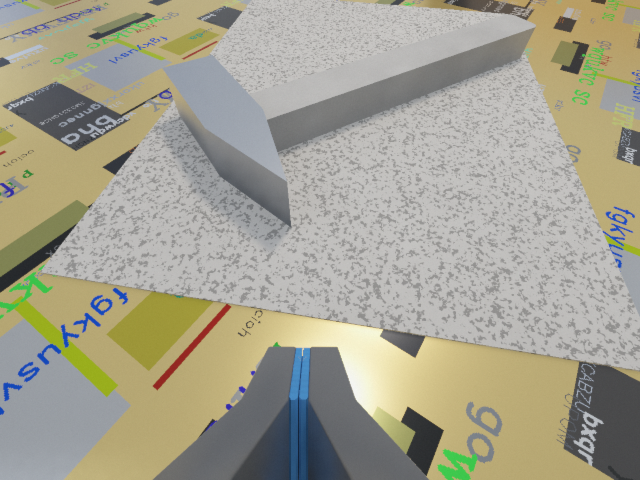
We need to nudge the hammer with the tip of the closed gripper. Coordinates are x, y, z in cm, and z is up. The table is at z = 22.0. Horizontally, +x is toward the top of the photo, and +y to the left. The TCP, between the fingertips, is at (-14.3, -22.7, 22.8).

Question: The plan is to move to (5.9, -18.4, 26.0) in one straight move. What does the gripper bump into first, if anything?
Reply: The hammer

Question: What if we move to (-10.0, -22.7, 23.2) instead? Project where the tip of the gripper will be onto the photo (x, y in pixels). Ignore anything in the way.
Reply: (306, 257)

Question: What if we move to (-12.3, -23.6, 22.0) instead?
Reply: (330, 327)

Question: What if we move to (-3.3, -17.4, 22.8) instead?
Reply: (203, 147)

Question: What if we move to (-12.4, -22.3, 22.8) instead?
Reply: (293, 321)

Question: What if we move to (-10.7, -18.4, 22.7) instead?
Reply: (191, 277)
